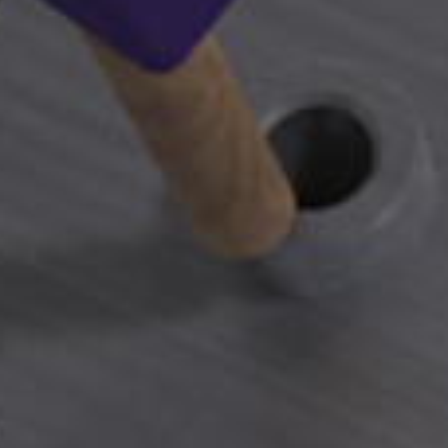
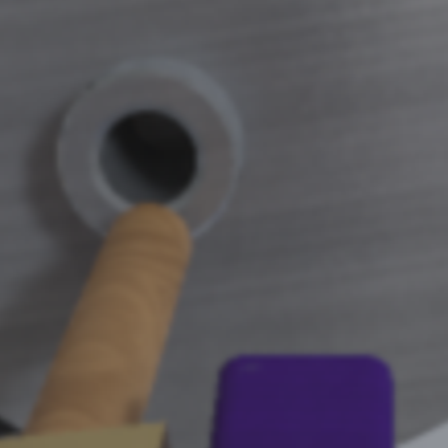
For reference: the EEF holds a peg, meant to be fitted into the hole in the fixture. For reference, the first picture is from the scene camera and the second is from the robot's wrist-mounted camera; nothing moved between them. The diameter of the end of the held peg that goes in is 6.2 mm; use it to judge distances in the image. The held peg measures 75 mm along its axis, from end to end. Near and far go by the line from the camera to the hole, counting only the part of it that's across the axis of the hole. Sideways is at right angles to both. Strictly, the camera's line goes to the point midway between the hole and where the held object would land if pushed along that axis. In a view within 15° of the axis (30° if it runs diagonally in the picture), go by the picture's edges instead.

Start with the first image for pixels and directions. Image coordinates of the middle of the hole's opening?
(312, 152)

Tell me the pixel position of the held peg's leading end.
(243, 212)

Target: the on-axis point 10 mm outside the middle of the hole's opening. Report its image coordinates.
(280, 72)

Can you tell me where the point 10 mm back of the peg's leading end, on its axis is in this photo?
(203, 138)

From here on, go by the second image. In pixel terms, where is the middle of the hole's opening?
(147, 160)

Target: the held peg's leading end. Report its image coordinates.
(149, 244)

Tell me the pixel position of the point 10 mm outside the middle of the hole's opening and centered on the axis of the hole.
(133, 187)

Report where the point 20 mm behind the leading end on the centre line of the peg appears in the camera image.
(121, 323)

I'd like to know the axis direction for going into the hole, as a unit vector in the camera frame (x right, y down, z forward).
[0.01, -0.33, 0.95]

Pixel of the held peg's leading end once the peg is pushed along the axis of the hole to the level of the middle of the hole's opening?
(151, 239)

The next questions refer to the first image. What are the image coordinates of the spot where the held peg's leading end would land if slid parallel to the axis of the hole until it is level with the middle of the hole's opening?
(249, 225)

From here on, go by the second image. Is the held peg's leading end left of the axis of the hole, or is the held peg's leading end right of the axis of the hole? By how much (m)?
0.0001 m right

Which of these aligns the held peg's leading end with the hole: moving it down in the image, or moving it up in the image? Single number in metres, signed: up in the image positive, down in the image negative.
0.0059

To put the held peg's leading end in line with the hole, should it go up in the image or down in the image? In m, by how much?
0.0059 m up

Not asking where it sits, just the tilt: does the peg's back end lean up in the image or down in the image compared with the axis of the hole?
Down

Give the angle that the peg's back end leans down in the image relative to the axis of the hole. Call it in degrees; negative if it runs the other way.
2

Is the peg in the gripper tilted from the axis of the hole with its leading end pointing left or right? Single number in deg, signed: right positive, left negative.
0

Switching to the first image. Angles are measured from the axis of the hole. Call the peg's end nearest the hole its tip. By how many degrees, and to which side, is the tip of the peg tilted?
2° to the right
